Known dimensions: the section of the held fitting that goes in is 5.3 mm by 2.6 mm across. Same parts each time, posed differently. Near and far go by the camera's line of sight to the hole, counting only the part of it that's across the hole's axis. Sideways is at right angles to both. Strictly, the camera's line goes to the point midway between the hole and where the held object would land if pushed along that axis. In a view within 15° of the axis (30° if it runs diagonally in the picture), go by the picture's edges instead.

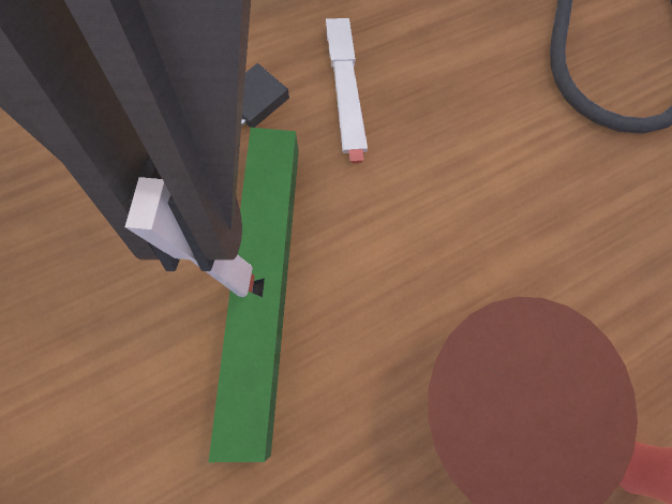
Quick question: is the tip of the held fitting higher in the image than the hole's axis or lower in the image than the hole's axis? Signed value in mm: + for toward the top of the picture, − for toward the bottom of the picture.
-0.6
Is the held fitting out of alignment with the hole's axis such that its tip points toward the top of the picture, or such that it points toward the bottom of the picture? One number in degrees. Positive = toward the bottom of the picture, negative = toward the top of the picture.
0
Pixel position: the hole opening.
[258, 287]

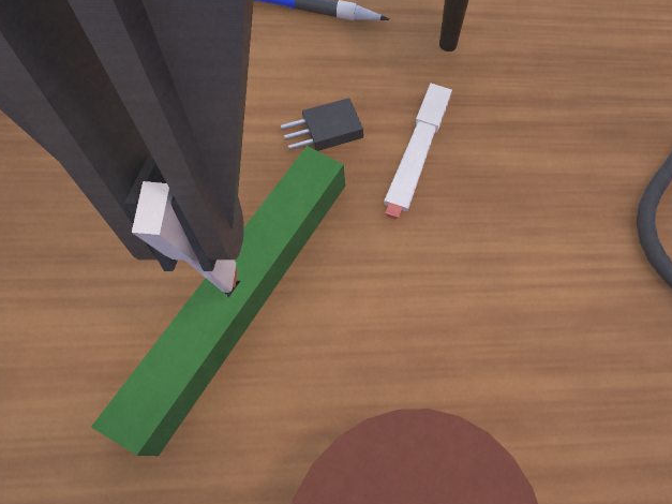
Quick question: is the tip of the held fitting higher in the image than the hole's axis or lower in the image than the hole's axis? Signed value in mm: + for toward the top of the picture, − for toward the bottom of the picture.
0.4
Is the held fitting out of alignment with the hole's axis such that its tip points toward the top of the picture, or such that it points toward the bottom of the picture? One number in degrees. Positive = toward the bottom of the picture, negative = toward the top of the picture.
-8
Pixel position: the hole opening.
[230, 286]

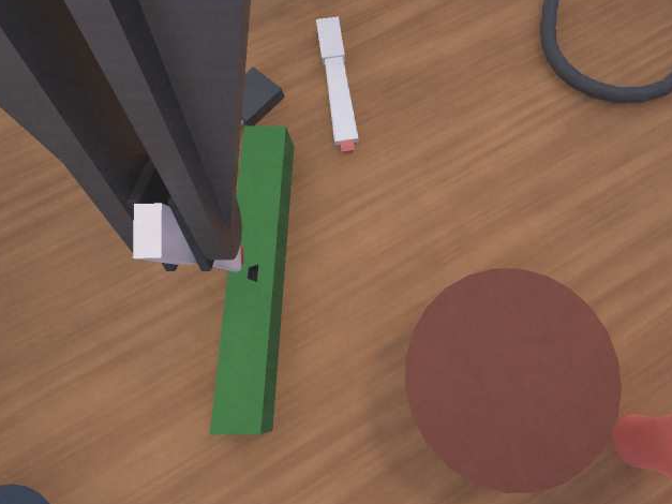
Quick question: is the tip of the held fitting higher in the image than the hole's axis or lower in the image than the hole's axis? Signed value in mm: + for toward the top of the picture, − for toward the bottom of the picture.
0.8
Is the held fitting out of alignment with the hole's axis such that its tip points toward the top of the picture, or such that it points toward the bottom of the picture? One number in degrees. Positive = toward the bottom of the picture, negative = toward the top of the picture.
-12
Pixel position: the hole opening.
[252, 273]

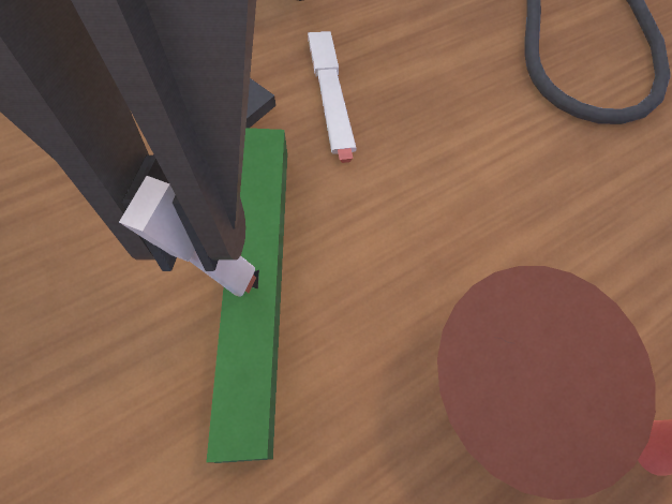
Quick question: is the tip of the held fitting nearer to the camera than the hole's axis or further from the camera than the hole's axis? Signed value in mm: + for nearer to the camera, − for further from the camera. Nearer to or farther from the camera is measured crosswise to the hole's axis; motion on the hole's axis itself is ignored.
1.6
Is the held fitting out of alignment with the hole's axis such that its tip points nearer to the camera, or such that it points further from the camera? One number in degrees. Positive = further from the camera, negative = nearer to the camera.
3
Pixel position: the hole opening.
[252, 279]

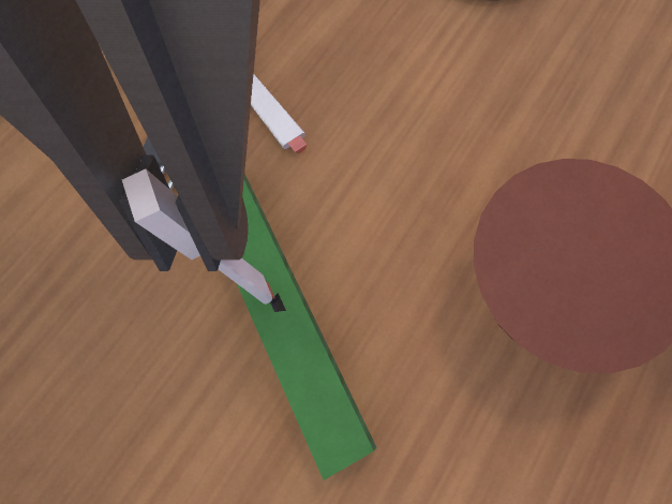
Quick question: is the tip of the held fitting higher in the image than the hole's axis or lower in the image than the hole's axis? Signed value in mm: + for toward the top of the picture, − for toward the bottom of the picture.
2.8
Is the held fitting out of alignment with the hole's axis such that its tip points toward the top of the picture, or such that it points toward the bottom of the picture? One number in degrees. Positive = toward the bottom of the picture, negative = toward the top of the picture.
3
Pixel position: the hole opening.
[277, 304]

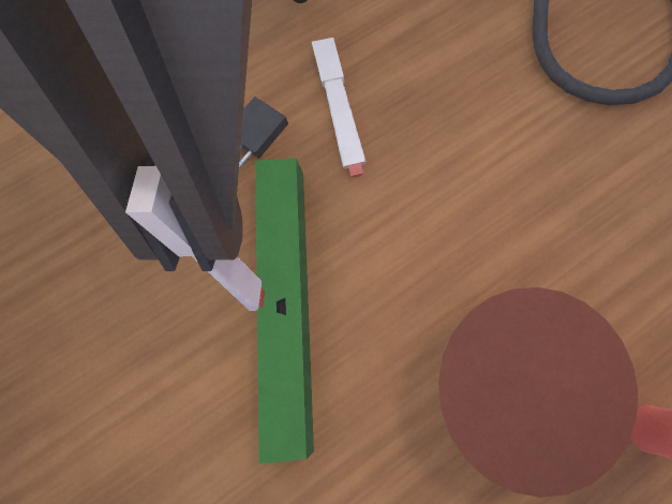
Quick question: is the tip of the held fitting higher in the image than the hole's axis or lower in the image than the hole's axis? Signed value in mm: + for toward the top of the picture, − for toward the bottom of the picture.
-1.4
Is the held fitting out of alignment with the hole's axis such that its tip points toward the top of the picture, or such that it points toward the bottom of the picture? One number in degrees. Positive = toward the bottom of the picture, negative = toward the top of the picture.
10
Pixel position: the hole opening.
[281, 306]

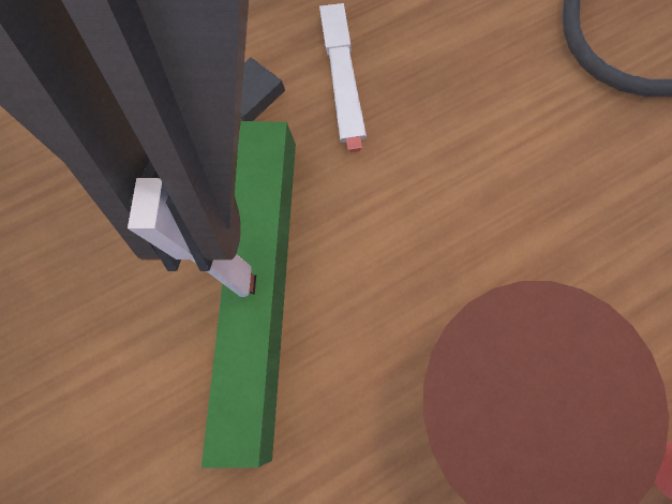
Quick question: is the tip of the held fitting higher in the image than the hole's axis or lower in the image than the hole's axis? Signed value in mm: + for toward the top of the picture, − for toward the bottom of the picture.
0.0
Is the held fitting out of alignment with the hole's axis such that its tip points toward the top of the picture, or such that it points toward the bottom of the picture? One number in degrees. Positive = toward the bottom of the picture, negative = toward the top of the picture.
0
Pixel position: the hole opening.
[250, 284]

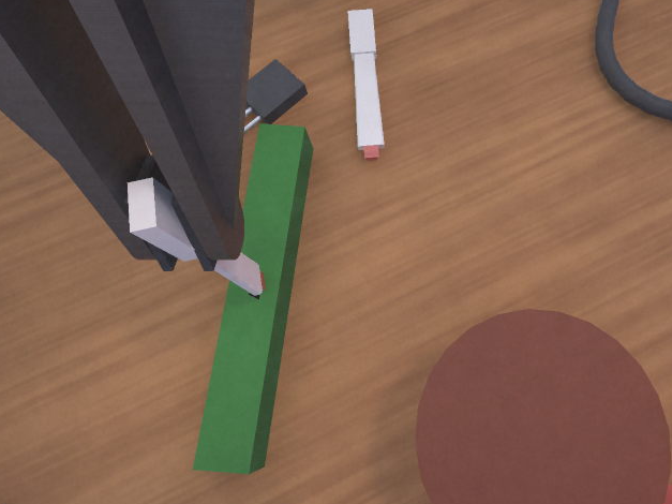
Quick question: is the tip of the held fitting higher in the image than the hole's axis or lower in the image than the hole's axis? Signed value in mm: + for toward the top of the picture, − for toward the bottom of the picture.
1.8
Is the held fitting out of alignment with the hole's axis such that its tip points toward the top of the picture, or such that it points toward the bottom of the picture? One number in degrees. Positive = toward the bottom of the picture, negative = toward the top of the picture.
0
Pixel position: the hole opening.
[255, 289]
